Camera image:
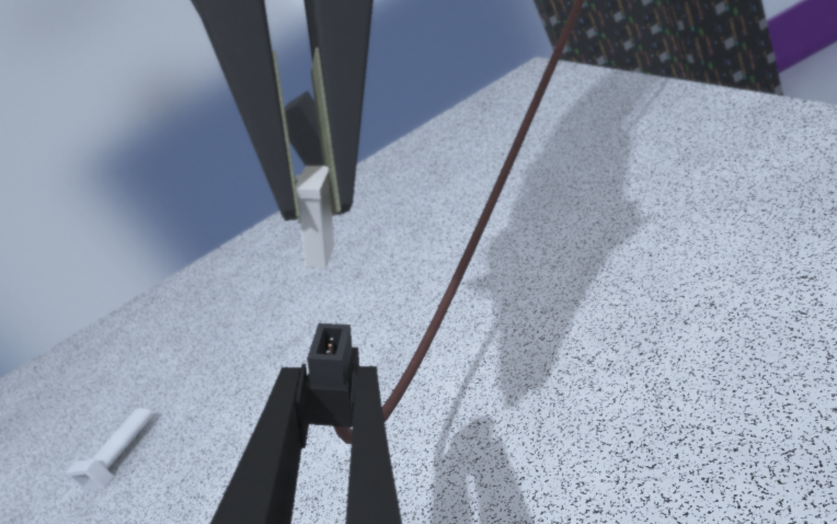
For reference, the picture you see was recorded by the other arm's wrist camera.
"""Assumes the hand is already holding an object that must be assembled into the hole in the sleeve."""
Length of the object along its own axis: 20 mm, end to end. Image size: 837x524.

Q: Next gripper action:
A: It's lined up and straight, so slide it straight in.
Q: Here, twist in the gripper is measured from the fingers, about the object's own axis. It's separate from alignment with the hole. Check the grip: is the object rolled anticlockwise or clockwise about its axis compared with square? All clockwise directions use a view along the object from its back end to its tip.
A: Clockwise
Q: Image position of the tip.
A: (320, 256)
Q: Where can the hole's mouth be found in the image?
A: (329, 340)
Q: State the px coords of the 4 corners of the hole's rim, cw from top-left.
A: (323, 327), (342, 328), (335, 355), (315, 353)
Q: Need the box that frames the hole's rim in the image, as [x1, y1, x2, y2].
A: [315, 327, 342, 355]
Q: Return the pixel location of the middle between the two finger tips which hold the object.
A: (316, 216)
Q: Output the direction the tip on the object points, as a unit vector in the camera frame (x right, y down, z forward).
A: [0.00, 0.80, 0.61]
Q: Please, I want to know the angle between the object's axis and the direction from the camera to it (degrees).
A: 58
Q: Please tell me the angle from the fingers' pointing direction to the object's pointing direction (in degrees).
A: 31
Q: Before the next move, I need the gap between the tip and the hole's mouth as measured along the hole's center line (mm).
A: 26
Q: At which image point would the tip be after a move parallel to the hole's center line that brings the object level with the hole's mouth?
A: (329, 340)
